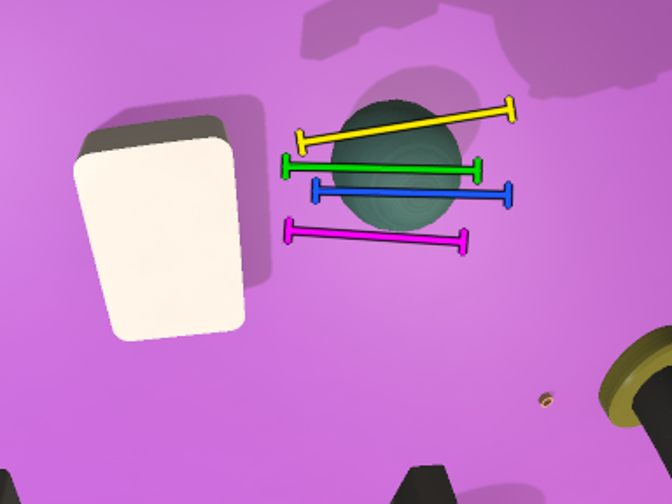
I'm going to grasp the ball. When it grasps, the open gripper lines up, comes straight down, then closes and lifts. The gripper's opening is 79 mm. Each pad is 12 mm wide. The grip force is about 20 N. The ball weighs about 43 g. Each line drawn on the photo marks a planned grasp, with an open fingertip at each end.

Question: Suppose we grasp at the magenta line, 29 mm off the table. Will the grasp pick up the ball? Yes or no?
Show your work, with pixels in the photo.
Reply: Open fingertips: (288, 230) and (463, 241)
Way in: clear.
The fingers overlap it by 7 mm from their tips.
They only catch its edge, so the first finger pushes it aside.
Answer: No
